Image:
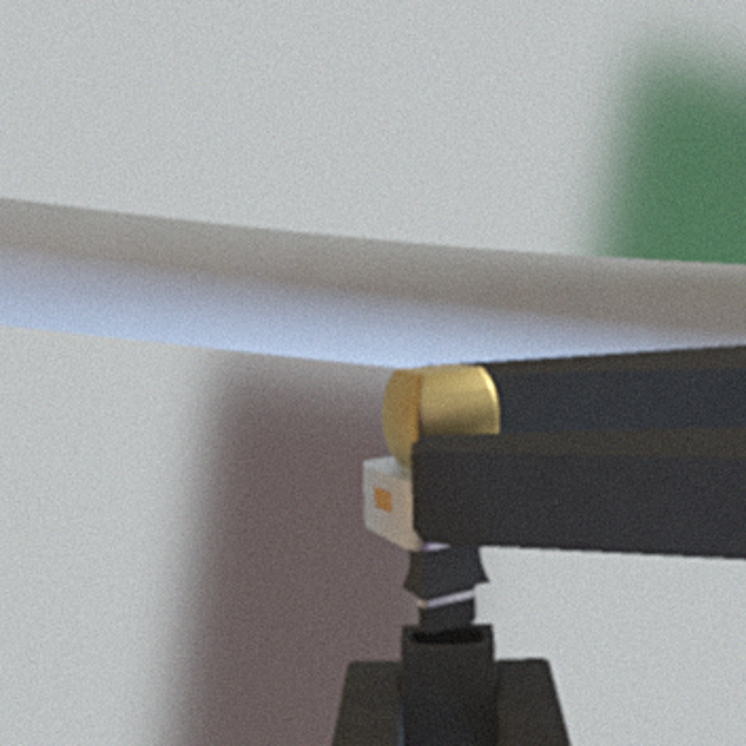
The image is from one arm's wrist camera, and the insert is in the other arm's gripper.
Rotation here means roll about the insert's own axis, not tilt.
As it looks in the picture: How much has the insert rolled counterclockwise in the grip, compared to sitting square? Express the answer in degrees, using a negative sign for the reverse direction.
+30
